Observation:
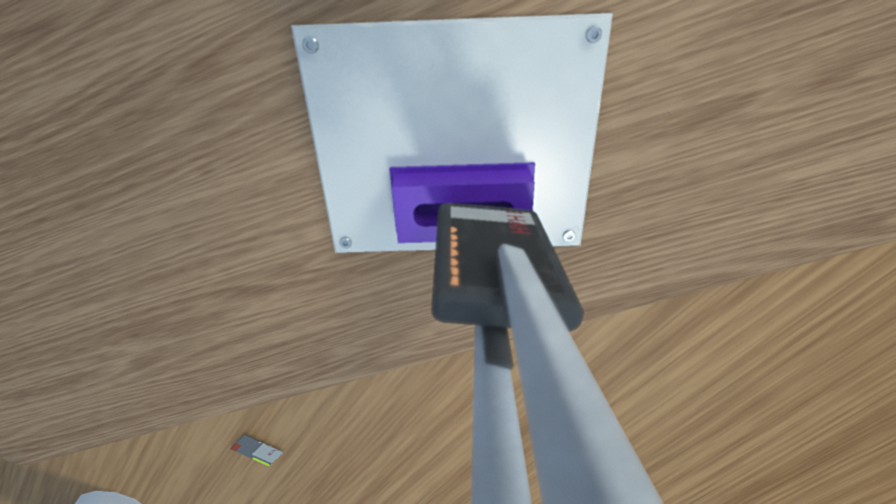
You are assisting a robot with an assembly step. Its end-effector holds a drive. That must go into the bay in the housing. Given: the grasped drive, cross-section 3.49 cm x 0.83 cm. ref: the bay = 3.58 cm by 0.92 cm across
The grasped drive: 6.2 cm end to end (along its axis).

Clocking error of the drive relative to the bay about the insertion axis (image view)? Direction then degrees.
CW 7 deg
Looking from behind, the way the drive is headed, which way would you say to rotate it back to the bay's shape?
Counterclockwise.
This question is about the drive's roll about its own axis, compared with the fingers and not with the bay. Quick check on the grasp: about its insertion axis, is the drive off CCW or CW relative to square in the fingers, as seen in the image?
CCW
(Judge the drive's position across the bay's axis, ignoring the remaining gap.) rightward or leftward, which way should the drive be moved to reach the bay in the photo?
leftward
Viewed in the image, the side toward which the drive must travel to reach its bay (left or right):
Left
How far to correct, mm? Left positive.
8.3 mm
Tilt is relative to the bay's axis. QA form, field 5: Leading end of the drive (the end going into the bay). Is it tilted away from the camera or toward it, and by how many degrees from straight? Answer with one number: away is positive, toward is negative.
6°
